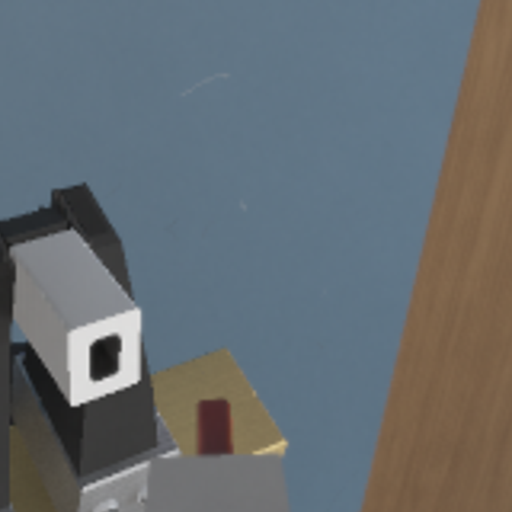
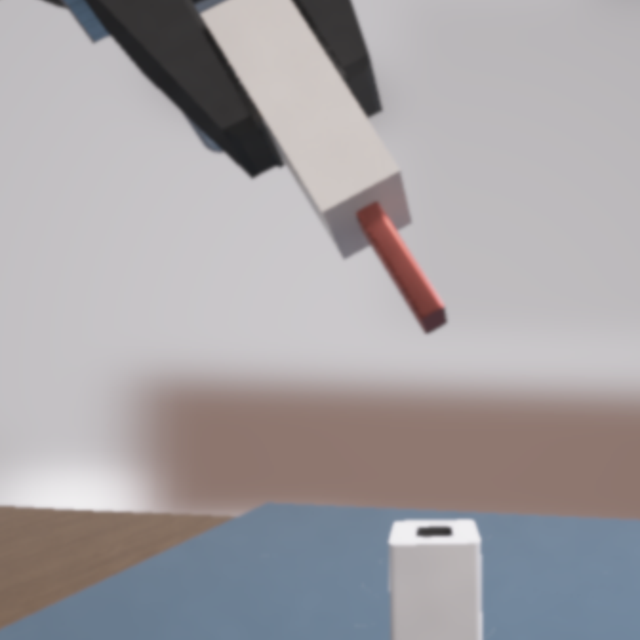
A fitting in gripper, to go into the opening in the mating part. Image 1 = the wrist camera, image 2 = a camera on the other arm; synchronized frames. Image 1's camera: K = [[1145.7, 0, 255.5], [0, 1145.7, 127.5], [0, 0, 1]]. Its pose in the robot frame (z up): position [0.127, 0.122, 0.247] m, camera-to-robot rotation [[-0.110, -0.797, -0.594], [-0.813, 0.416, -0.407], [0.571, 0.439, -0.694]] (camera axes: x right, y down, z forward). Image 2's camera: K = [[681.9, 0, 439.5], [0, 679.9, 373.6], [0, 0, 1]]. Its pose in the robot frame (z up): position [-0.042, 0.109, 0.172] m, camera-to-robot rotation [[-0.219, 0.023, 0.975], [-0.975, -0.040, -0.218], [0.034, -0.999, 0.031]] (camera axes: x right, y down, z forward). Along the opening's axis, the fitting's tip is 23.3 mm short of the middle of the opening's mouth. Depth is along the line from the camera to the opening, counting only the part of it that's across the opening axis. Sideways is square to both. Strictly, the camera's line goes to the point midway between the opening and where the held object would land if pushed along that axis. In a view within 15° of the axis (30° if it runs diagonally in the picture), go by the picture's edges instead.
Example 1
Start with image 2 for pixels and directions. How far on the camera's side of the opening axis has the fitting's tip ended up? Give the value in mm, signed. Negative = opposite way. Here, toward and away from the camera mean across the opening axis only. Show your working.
Image 2: tip at (435, 321), opening at (434, 531)
Image 1: tip at (213, 425), opening at (105, 357)
Let g be the gap along the axis, d the offset away from image 2's camera, and s the offset to the right in image 2
s ≈ 0.4 mm
In image 2 it looks 24.7 mm out along the axis: 0.98 g + 0.2 d = 24.7
In image 1 it looks 11.6 mm out along the axis: 0.74 g - 0.61 d + 0.3 s = 11.6
Solving: g = 23.3 mm, d = 9.4 mm
Final answer: -9.4
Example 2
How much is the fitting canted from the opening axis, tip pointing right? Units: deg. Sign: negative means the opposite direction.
29
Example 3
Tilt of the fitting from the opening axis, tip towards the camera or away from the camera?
towards
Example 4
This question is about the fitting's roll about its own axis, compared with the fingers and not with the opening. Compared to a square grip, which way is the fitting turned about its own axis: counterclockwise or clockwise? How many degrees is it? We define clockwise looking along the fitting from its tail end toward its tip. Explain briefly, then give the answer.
Across its tip, its midline runs from (423, 328) to (447, 314)
Square in the fingers, that would run from (423, 328) to (447, 314)
So it's rolled about 0°
Final answer: 0°
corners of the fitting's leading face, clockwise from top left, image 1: (195, 398), (230, 397), (231, 451), (197, 452)
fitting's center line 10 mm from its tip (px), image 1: (215, 479)
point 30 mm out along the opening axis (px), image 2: (430, 250)
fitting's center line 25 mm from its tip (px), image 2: (341, 172)
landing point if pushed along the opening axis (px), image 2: (438, 515)
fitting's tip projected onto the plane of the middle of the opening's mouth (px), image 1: (108, 291)
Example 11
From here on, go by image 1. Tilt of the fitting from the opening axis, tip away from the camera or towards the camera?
away
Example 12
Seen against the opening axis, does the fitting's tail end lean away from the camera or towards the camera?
towards
